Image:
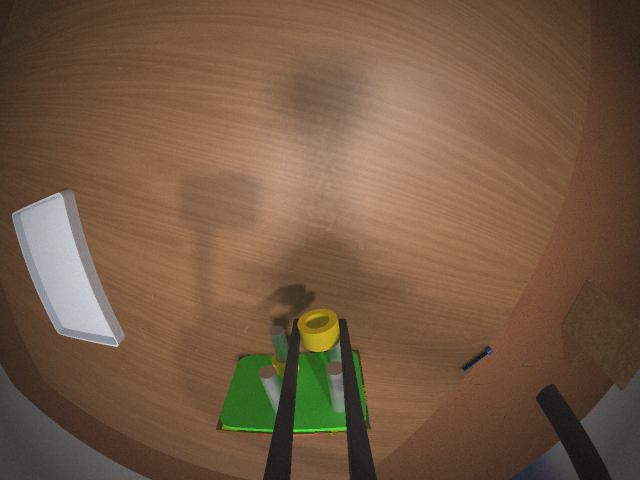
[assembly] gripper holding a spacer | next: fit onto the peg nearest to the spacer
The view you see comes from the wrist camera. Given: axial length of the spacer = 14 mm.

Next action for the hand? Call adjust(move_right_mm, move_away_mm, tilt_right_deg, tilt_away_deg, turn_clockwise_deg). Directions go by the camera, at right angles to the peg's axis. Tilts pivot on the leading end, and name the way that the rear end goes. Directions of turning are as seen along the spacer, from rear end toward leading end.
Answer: adjust(5.5, 0.5, 4, 0, 0)
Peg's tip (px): (335, 368)
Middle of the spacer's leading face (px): (321, 338)
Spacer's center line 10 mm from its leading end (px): (318, 326)
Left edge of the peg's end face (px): (325, 369)
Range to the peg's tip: 18.0 cm
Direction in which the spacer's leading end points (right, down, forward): [0.18, 0.92, 0.34]
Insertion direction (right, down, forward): [0.12, 0.93, 0.34]
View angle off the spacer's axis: 49°
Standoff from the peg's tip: 28.4 mm
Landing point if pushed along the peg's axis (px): (326, 369)
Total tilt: 4°
